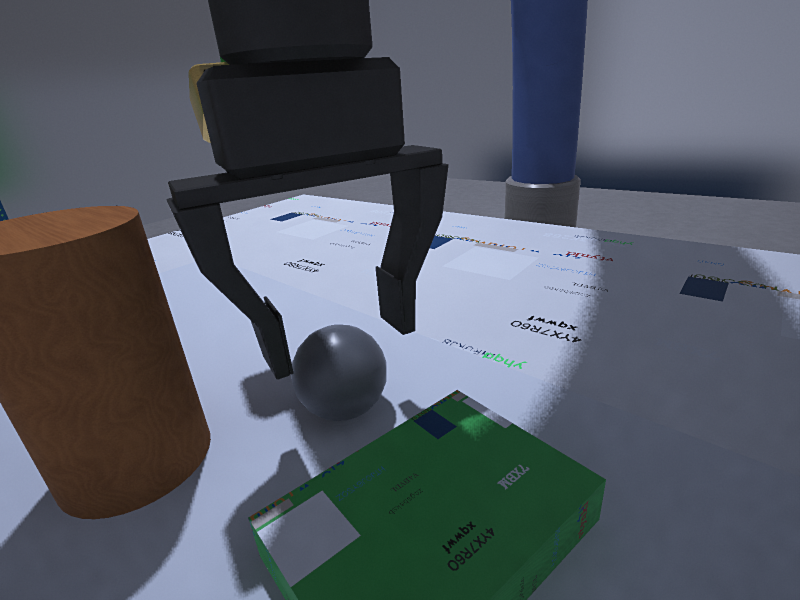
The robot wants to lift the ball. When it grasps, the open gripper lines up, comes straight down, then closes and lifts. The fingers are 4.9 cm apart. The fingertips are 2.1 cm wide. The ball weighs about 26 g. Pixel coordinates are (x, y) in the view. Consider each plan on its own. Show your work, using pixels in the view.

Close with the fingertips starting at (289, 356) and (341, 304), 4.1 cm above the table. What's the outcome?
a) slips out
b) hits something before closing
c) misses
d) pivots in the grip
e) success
Way in: clear.
The fingers overlap it by 0.2 cm from their tips.
They meet a corner or a slope.
That's too steep for friction to hold.
Answer: a

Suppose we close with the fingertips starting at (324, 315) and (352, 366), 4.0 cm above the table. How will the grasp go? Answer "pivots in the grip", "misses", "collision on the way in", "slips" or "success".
Way in: clear.
The fingers overlap it by 0.4 cm from their tips.
They meet a corner or a slope.
That's too steep for friction to hold.
Answer: slips

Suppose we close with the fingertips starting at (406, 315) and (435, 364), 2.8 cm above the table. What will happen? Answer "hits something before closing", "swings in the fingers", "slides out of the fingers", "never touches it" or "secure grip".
Way in: clear.
Between the pads: nothing. They close 0.9 cm to the side of it.
Answer: never touches it

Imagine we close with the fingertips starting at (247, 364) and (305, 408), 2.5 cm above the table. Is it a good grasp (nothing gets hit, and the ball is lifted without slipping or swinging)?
Way in: clear.
The fingers overlap it by 1.0 cm from their tips.
They only catch its edge, so the first finger pushes it aside.
Answer: No.
